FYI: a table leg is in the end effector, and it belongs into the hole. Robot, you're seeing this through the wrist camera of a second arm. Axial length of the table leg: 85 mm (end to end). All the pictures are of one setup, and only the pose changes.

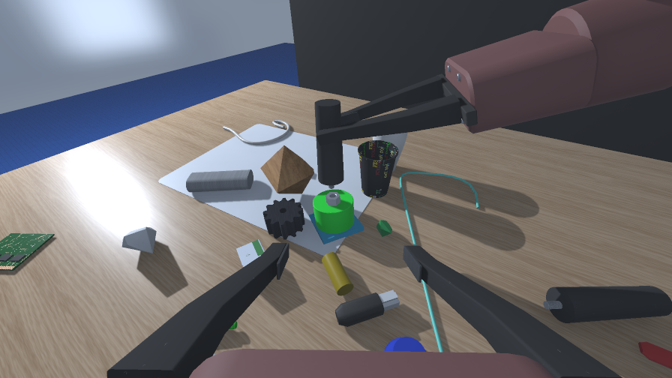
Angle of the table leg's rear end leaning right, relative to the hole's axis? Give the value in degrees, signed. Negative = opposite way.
2
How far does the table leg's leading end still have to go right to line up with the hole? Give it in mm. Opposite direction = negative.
0.6
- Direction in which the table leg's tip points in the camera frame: [0.03, 0.83, 0.56]

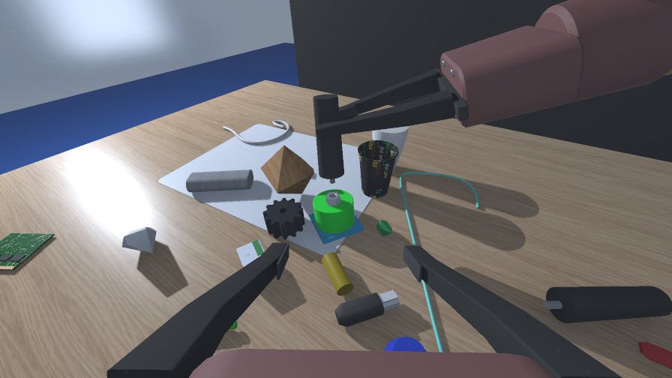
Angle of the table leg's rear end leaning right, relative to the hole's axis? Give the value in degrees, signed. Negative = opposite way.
0
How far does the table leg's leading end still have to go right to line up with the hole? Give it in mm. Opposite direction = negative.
-0.8
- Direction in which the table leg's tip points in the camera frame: [0.07, 0.86, 0.50]
